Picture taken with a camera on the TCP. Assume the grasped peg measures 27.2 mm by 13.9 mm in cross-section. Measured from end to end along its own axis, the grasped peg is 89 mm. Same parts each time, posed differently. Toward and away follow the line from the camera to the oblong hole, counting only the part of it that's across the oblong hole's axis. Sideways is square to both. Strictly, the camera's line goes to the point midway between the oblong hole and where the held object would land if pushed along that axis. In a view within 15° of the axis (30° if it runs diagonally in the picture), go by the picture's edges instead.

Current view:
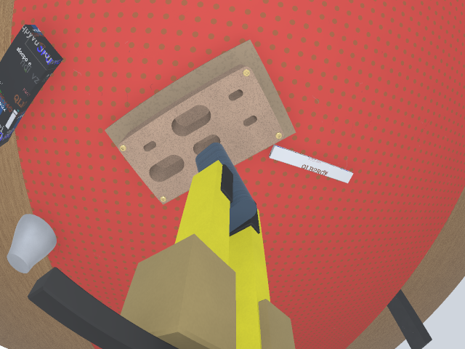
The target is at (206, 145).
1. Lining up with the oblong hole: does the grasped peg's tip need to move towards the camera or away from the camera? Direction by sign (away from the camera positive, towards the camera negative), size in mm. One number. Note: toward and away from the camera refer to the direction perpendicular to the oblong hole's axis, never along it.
0.9
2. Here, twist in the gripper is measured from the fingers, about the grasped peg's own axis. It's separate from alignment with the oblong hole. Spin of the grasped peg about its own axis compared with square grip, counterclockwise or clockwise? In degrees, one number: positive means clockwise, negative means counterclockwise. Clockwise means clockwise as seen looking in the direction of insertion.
-2.0
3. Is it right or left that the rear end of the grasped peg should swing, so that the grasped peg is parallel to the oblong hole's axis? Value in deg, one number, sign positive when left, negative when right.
7.2
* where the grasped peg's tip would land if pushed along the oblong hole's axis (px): (208, 144)

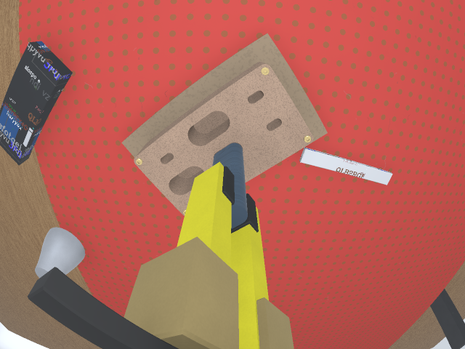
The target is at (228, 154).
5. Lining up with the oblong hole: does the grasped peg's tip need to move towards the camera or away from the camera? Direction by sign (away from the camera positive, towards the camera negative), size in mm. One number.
0.0
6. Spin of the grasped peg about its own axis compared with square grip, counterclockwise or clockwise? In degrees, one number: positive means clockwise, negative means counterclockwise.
0.0
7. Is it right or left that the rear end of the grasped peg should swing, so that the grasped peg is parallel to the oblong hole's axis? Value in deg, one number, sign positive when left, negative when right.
0.0
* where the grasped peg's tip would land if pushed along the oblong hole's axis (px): (228, 154)

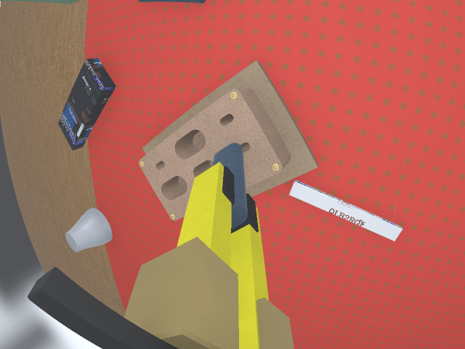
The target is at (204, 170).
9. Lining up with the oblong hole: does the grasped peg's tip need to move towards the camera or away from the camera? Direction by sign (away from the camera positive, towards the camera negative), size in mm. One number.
33.5
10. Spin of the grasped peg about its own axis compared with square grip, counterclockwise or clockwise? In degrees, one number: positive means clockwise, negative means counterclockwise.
0.0
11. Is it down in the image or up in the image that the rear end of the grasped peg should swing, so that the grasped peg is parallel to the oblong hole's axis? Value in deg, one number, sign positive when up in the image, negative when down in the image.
19.7
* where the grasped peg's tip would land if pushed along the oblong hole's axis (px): (230, 153)

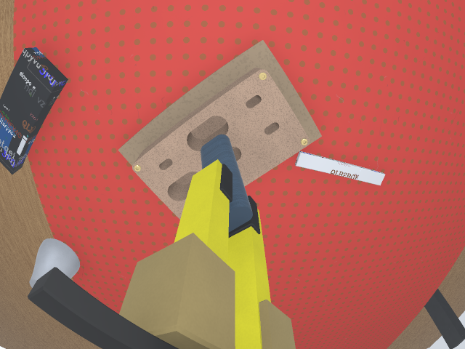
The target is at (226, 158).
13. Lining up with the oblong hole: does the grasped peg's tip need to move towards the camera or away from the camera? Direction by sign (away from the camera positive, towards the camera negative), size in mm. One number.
12.7
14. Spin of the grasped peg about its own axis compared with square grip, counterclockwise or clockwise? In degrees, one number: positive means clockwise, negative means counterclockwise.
0.0
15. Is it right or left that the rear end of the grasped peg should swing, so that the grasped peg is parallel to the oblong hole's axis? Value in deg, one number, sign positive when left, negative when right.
5.6
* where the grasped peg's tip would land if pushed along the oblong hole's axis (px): (215, 145)

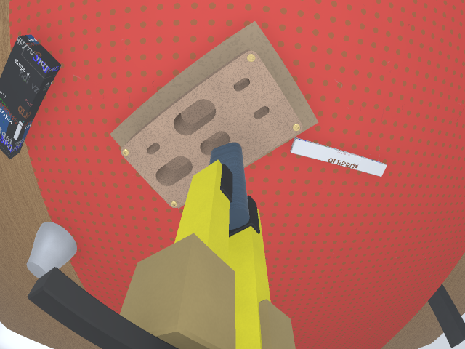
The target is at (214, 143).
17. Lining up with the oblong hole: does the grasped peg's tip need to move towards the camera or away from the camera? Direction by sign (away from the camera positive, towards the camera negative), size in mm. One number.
-6.8
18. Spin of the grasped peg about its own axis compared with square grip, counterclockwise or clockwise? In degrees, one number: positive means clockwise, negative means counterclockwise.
14.7
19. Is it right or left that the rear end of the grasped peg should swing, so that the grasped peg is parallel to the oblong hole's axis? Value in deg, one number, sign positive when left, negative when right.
0.7
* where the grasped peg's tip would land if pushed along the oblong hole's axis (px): (226, 151)

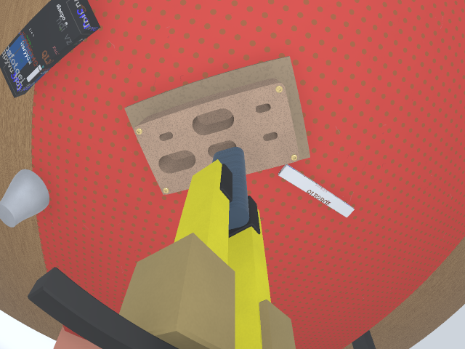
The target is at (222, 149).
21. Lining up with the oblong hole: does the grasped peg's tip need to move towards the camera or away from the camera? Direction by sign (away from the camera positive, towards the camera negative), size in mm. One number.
3.0
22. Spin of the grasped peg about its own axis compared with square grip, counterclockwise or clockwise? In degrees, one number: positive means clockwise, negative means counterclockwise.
17.9
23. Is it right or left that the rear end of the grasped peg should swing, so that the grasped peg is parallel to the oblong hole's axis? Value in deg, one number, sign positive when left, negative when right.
-0.4
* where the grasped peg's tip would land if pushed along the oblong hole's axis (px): (229, 147)

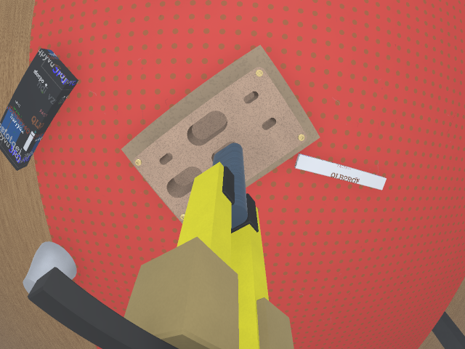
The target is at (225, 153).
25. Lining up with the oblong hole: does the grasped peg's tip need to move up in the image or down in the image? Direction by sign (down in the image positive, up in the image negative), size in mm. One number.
1.2
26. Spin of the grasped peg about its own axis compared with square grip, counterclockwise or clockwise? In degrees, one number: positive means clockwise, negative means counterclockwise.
0.0
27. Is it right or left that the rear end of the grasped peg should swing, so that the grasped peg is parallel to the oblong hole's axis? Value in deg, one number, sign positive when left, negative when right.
-1.7
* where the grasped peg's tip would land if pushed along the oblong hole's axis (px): (228, 152)

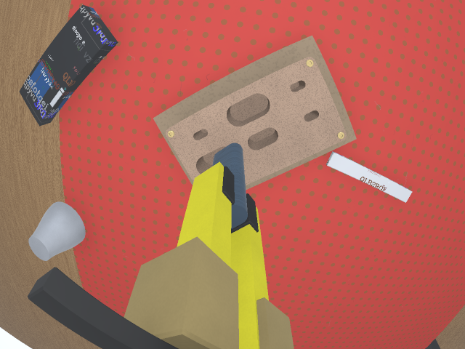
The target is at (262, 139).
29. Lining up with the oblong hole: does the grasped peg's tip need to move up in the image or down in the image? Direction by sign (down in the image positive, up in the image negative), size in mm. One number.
-12.8
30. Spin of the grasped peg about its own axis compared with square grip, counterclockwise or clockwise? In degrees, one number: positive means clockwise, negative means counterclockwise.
0.0
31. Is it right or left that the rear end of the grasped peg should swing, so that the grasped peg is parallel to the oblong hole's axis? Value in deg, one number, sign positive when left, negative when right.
4.4
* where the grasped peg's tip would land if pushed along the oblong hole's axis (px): (228, 152)
